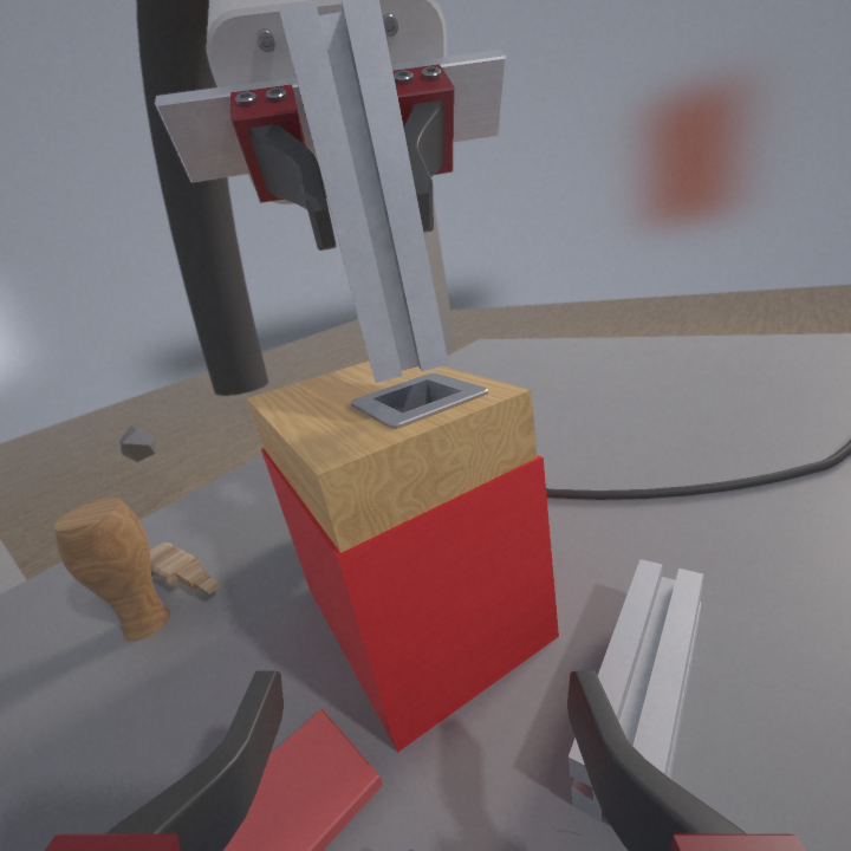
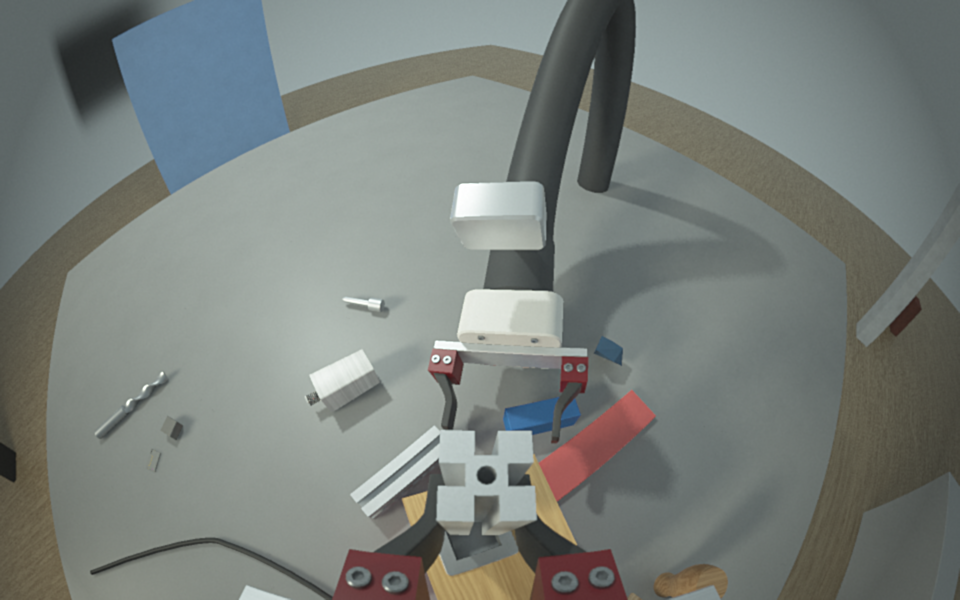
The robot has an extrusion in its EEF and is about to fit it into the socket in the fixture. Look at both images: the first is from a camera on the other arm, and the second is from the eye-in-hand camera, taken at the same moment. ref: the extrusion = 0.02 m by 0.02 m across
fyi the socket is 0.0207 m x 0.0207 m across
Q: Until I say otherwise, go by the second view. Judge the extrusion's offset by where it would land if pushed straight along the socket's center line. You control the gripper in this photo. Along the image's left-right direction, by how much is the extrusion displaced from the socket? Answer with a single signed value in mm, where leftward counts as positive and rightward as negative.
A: -1.8 mm

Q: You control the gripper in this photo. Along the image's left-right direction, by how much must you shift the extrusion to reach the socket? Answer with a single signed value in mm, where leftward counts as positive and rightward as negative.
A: +1.8 mm

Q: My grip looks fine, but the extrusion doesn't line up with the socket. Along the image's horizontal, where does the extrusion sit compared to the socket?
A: To the right of it.

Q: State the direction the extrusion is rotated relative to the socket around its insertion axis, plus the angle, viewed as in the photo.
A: clockwise, 20°

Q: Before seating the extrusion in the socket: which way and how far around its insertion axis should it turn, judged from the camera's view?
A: counterclockwise 20°

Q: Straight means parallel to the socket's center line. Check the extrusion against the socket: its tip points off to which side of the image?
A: Left

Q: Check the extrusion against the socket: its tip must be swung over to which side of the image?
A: Right

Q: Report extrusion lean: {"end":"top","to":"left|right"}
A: {"end":"top","to":"right"}

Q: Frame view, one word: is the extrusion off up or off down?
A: up

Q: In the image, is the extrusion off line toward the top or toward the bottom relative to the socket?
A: Toward the top

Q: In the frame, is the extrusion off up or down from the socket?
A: up
